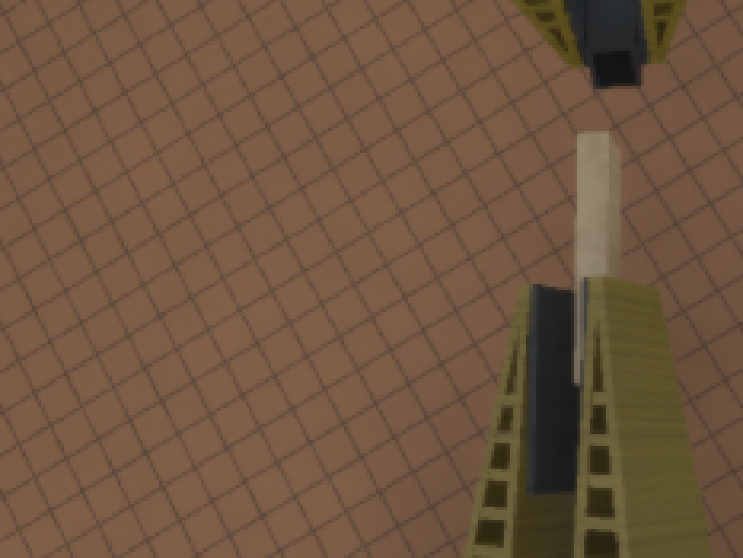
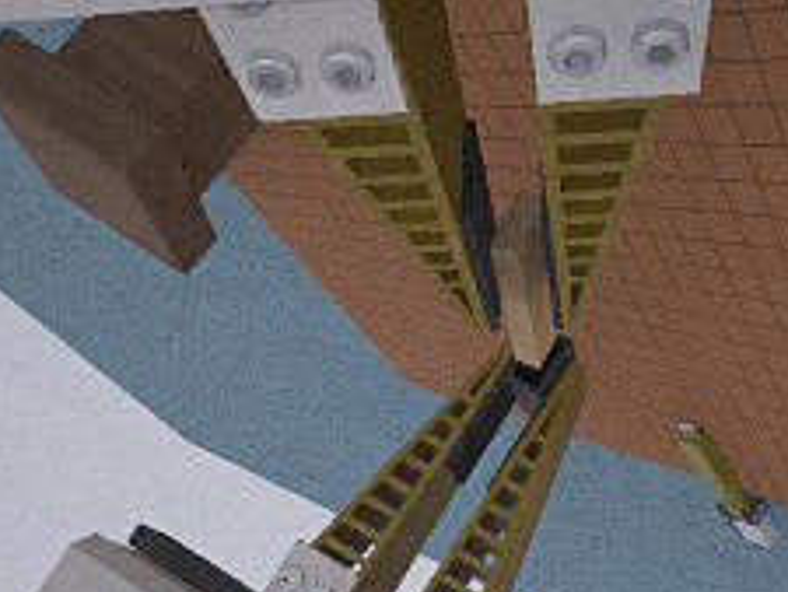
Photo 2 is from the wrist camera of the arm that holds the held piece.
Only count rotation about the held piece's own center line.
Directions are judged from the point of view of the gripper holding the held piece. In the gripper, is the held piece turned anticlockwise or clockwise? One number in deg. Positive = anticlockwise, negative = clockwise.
-26
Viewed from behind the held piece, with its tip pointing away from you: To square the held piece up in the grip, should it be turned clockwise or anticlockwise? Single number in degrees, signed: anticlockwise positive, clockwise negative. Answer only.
26
